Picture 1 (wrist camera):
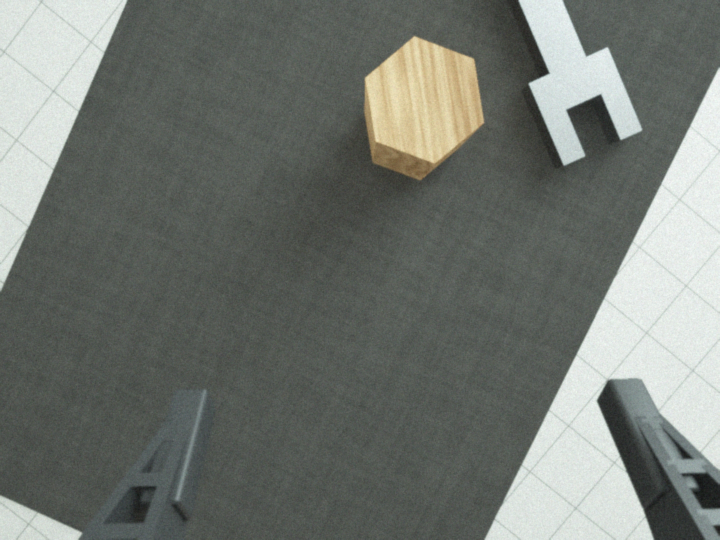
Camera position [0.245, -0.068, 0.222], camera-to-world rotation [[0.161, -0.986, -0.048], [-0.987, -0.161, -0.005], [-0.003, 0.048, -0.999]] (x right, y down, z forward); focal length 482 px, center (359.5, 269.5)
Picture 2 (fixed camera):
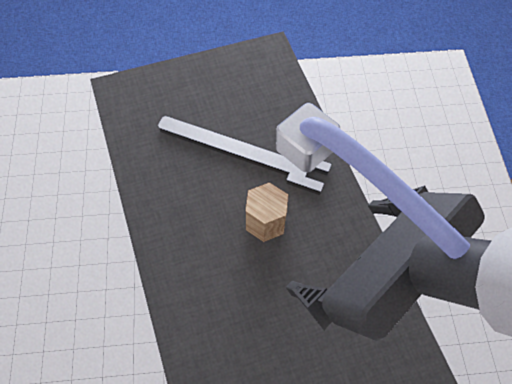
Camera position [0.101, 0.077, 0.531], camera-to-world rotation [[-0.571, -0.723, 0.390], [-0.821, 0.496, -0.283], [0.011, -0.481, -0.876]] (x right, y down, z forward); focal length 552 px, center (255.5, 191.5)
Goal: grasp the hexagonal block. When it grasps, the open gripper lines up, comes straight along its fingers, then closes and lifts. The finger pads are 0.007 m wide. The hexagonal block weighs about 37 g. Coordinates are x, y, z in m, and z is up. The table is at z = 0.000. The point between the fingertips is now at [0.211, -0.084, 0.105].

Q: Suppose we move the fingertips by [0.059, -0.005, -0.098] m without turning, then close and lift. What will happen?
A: The fingers miss it, and close on air.

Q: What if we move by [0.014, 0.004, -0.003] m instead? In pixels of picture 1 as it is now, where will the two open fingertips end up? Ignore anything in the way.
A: [209, 340] and [589, 330]

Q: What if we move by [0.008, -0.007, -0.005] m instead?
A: [251, 367] and [626, 357]

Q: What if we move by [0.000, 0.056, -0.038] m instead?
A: [77, 335] and [370, 328]

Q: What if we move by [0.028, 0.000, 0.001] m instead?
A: [228, 289] and [623, 278]

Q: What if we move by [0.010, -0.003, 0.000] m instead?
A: [231, 361] and [620, 351]

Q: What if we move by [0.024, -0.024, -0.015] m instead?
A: [329, 310] and [677, 301]

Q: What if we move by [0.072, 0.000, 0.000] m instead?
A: [257, 105] and [656, 94]

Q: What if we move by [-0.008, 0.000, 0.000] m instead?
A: [207, 432] and [594, 422]
